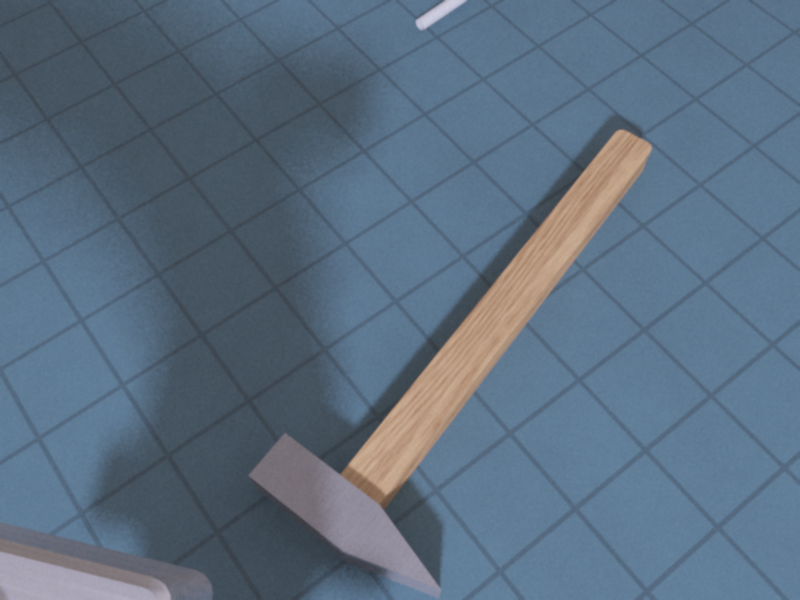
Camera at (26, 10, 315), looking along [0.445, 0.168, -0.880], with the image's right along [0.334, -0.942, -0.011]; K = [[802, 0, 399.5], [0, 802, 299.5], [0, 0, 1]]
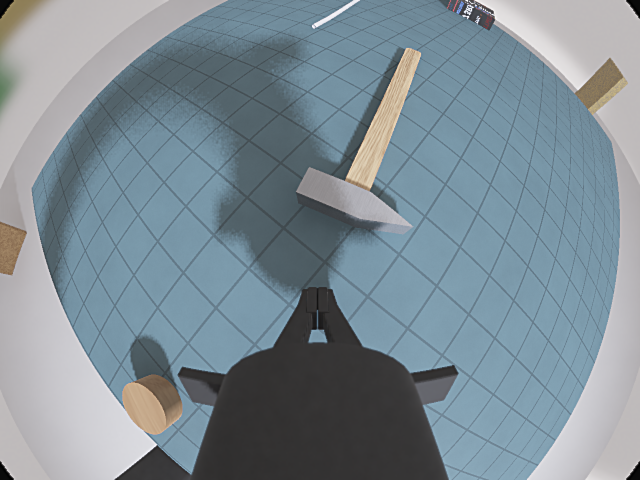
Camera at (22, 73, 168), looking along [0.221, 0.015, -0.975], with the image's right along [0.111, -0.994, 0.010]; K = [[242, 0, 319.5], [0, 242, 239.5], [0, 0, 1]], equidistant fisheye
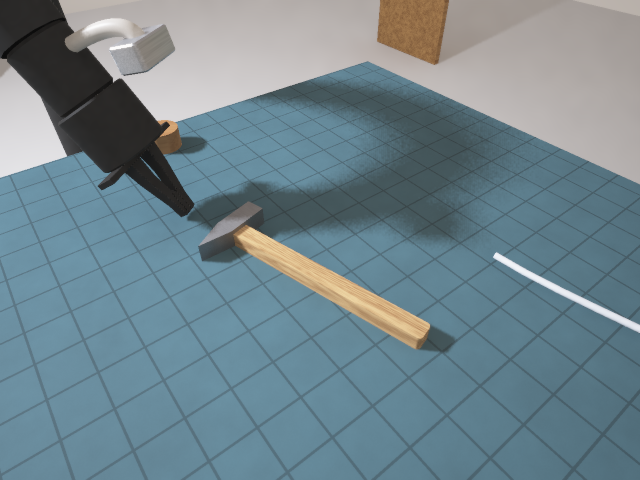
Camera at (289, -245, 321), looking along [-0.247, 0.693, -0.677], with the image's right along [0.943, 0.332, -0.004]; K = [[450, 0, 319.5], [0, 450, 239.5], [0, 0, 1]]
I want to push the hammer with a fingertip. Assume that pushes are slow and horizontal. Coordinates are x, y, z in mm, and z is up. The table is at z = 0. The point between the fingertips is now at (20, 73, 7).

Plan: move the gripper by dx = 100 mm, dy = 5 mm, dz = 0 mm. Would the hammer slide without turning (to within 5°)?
No

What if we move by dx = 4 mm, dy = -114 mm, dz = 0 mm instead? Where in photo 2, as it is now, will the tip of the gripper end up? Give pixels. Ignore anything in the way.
(467, 300)

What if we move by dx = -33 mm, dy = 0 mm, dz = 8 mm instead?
(311, 346)

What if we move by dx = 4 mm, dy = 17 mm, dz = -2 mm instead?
(292, 286)
